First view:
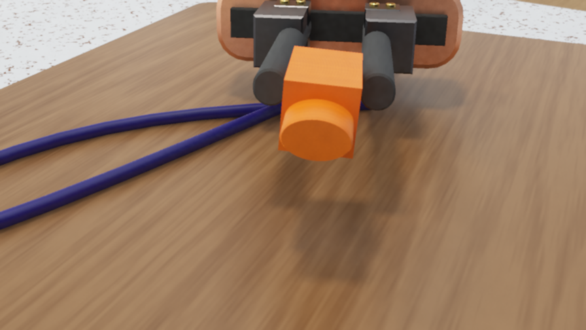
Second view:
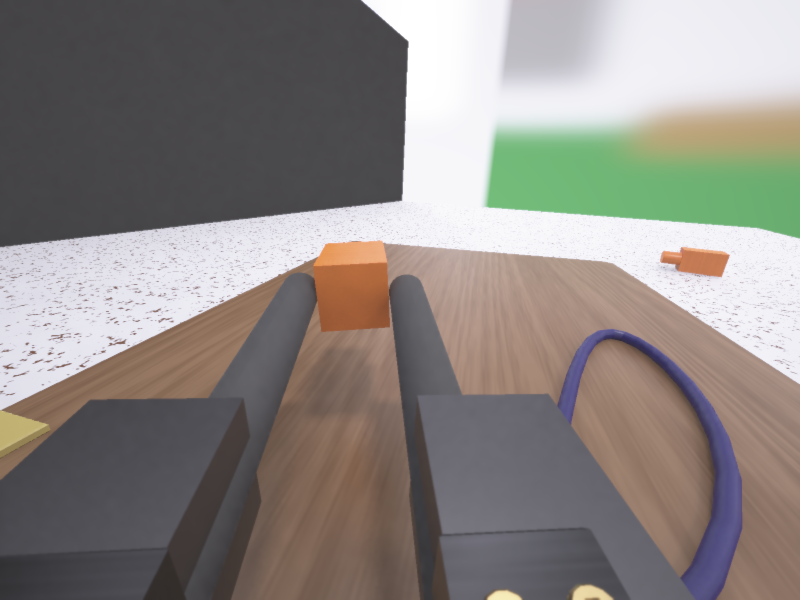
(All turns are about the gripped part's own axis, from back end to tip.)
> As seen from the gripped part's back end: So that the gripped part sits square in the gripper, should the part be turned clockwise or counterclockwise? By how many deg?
Clockwise, 4°
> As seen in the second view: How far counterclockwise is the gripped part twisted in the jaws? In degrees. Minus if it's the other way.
4
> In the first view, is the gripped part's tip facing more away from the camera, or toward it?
Toward
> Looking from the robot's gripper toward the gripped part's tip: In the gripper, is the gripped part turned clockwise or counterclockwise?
Counterclockwise
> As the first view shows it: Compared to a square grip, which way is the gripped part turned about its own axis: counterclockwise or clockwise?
Clockwise
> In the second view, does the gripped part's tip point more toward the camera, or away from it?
Away
